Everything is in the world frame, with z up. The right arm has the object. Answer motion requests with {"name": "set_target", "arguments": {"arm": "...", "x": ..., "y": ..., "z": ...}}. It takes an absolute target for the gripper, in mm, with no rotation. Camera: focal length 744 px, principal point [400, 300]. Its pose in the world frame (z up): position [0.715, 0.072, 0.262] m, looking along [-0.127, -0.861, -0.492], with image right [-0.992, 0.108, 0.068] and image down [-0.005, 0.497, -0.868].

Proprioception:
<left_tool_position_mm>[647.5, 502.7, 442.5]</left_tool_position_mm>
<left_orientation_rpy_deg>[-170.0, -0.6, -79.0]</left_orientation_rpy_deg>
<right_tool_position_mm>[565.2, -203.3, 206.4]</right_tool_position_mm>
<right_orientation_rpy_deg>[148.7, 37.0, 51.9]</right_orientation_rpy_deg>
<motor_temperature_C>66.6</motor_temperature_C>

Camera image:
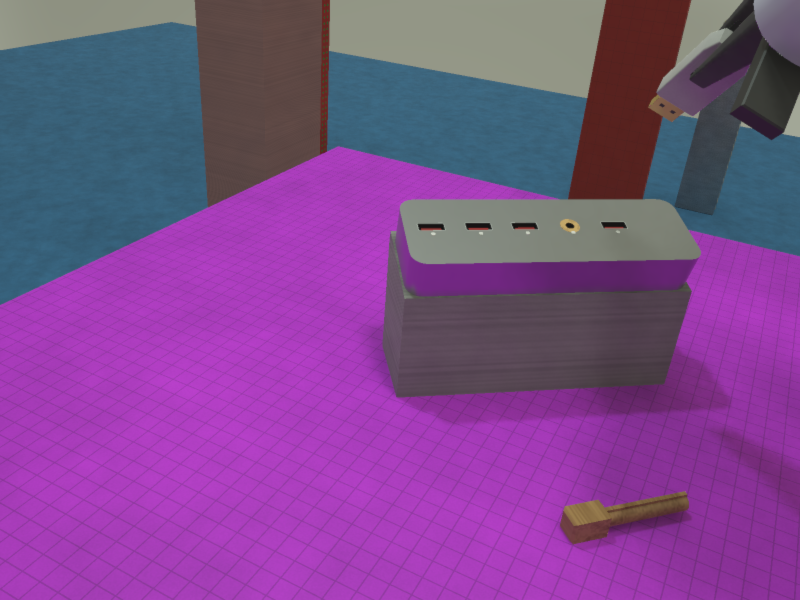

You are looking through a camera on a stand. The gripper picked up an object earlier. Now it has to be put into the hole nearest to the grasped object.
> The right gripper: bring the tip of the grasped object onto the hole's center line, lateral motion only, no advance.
{"name": "set_target", "arguments": {"arm": "right", "x": 563.1, "y": -206.7, "z": 207.4}}

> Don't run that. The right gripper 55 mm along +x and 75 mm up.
{"name": "set_target", "arguments": {"arm": "right", "x": 620.2, "y": -203.3, "z": 281.4}}
